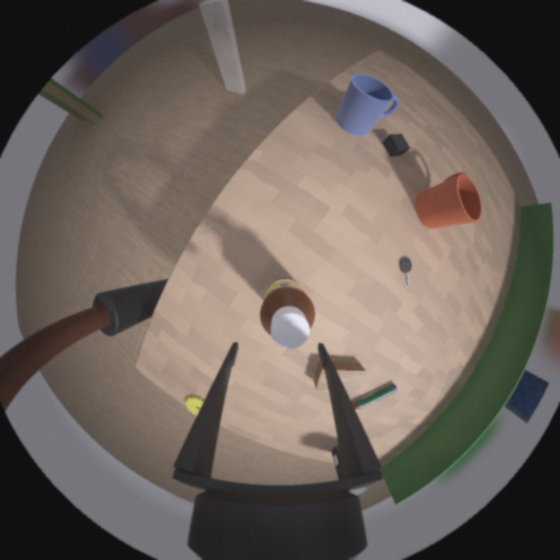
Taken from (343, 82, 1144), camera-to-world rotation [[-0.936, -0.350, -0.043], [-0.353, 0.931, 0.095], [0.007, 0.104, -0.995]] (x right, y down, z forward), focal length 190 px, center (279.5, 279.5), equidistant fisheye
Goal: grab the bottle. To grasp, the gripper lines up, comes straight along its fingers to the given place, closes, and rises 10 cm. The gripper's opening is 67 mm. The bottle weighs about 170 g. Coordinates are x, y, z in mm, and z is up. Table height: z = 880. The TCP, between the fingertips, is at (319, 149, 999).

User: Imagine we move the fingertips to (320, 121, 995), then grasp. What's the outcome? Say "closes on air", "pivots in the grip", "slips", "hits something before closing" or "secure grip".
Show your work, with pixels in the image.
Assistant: Open fingertips: (248, 314) and (329, 315)
Their height above the table: 115 mm
Way in: clear.
The fingers overlap it by 23 mm from their tips.
Width at the pads: 27 mm
Once gripped, the pads press on it head-on.
Weight: about 170 g
Center of mass: (286, 306)
The pads can hold that.
Answer: secure grip

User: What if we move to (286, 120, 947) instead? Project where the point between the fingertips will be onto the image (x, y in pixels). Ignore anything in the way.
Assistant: (315, 311)

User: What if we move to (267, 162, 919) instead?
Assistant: (311, 340)

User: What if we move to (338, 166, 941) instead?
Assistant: (257, 331)

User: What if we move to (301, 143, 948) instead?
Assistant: (295, 326)

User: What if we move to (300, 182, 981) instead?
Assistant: (284, 371)

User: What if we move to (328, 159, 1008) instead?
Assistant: (262, 358)

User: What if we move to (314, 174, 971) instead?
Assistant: (274, 356)

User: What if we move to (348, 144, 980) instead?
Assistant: (249, 322)
